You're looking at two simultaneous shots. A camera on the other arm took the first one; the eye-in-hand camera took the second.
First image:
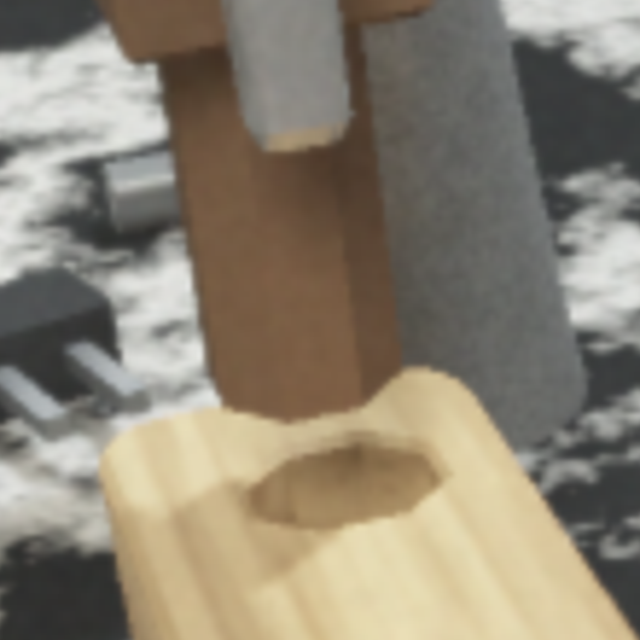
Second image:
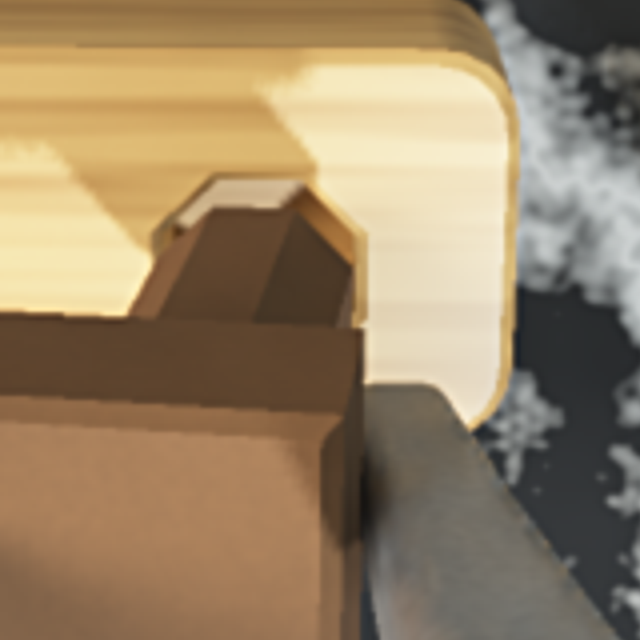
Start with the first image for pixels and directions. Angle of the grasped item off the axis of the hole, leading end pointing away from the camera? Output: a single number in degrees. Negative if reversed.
6
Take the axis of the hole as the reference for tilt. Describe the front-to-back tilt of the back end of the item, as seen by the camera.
Leaning toward the camera
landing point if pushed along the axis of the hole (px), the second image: [257, 256]
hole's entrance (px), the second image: [259, 276]
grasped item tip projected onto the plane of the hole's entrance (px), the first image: [322, 484]
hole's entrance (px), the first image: [342, 479]
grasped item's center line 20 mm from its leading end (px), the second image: [208, 414]
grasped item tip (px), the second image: [254, 301]
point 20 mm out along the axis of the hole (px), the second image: [252, 381]
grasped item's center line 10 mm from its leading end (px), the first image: [287, 251]
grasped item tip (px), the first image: [304, 371]
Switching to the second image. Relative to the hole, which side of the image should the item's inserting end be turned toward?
Left
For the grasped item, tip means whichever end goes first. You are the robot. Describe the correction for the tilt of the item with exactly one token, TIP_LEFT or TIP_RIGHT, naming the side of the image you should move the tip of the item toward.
TIP_LEFT
